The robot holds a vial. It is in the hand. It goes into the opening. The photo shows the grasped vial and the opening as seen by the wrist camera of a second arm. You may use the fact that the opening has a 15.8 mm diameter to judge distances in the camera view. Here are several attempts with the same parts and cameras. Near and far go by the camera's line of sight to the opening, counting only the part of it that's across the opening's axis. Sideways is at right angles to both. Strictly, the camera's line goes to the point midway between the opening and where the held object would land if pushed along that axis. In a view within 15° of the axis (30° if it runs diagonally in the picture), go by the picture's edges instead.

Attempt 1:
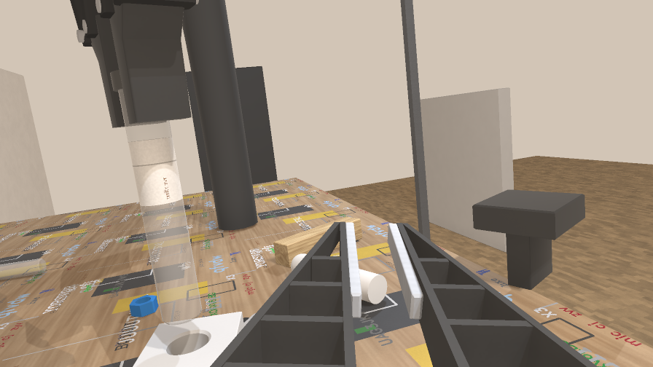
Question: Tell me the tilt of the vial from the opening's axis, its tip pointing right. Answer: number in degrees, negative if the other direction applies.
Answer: 0

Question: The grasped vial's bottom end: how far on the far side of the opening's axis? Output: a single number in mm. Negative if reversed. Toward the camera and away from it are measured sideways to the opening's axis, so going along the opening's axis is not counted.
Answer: 0

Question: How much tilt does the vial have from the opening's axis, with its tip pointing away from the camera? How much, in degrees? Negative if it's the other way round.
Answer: 0

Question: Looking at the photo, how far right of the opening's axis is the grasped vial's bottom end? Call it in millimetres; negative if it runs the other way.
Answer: 0

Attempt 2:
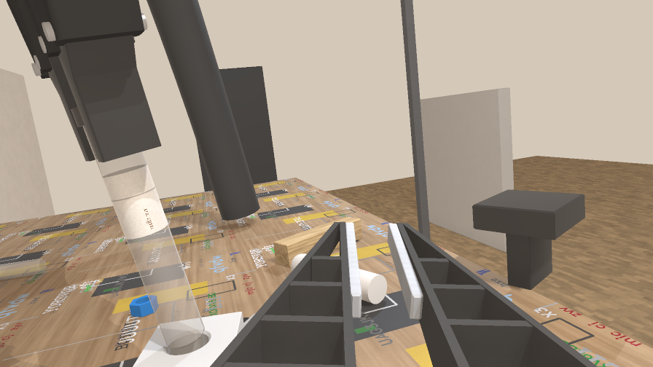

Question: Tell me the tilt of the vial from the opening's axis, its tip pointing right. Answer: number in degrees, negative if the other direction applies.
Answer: 8

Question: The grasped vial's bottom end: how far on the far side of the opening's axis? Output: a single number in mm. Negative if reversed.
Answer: 0

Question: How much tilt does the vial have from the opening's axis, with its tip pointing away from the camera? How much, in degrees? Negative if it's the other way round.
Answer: 2

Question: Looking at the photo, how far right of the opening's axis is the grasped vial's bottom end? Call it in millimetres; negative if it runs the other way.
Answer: 0

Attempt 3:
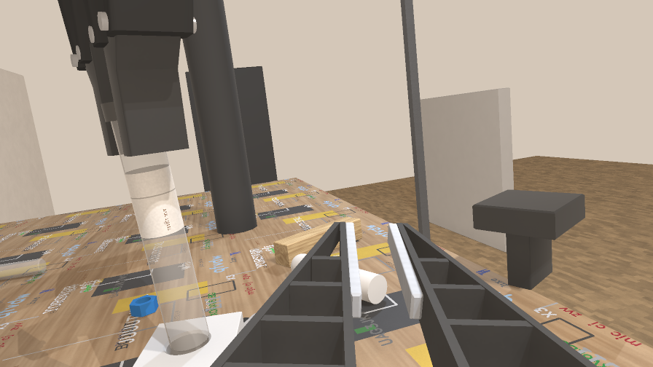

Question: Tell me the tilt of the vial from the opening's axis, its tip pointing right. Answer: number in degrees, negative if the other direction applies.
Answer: 3

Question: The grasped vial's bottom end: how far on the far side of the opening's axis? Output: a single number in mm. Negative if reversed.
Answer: -2

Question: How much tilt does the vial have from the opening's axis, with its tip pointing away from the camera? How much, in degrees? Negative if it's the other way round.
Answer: 3

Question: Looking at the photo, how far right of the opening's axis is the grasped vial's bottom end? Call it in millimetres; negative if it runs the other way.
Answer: 1

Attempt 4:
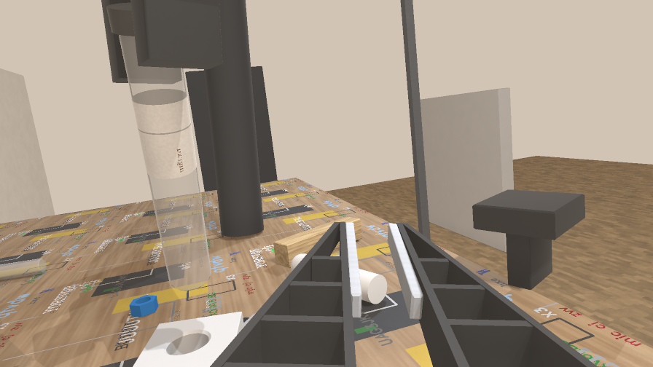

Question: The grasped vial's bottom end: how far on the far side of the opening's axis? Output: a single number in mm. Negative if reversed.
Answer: -7

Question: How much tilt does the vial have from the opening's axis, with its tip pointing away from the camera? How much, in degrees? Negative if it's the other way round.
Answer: 22

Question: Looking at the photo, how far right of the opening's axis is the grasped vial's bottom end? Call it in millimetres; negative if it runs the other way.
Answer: 5

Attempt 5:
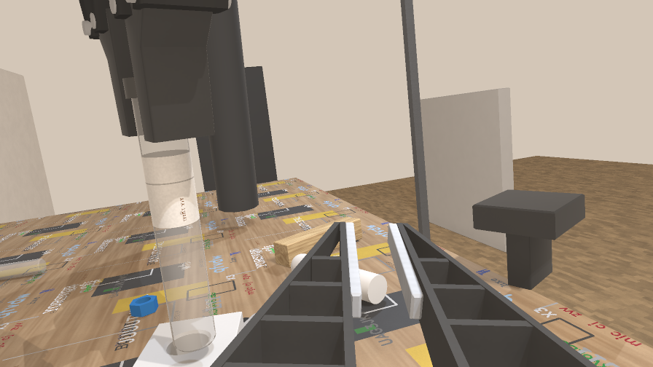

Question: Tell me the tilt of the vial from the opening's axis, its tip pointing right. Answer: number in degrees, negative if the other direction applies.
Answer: -1

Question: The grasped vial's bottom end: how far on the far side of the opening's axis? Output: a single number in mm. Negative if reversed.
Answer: -13

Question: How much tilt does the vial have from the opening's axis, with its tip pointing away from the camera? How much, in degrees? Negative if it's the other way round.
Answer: 5

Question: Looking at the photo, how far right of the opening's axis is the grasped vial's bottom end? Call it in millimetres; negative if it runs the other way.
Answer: 3

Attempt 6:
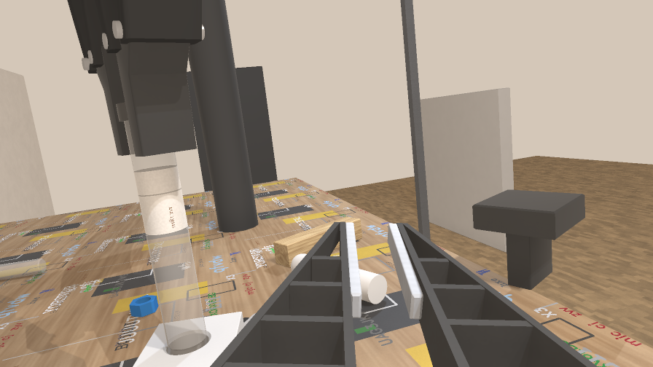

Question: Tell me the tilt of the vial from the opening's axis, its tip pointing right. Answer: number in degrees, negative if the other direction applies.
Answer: 0

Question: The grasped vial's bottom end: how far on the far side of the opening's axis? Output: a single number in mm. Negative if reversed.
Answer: 0

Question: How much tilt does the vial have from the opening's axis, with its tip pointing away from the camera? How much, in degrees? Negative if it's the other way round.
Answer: 0

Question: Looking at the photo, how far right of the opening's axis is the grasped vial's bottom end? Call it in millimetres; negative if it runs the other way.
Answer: 0

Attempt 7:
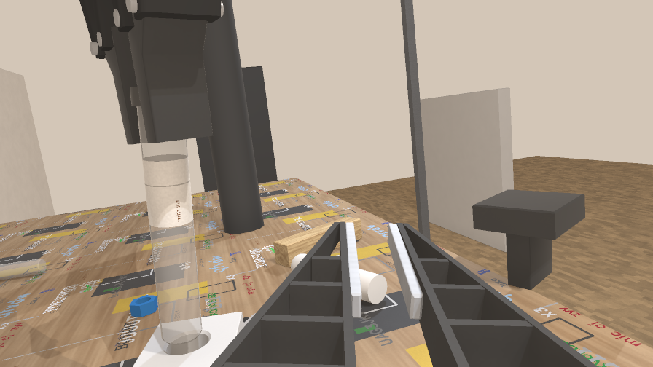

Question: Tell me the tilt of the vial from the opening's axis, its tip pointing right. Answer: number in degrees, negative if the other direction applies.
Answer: -4

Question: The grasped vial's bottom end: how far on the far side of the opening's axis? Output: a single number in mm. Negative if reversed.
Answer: -2

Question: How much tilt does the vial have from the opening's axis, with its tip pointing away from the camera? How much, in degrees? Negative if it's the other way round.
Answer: 6

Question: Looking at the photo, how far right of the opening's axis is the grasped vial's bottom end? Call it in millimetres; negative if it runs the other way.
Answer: -1

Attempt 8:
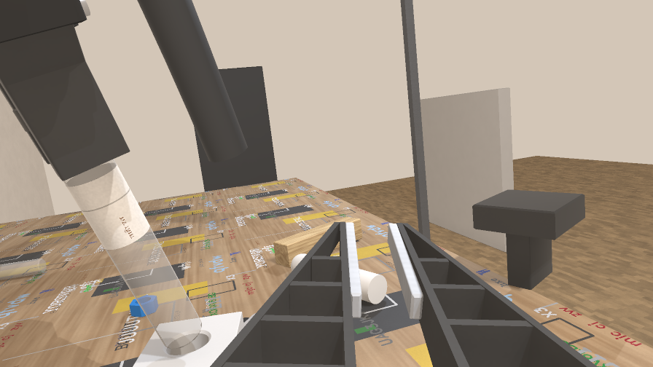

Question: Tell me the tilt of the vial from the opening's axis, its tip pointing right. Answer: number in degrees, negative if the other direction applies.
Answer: 15

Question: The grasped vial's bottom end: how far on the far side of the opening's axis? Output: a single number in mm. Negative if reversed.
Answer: -6

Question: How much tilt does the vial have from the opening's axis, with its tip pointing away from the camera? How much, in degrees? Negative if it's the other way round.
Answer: 12

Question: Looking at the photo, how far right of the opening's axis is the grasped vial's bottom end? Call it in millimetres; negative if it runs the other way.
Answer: -1
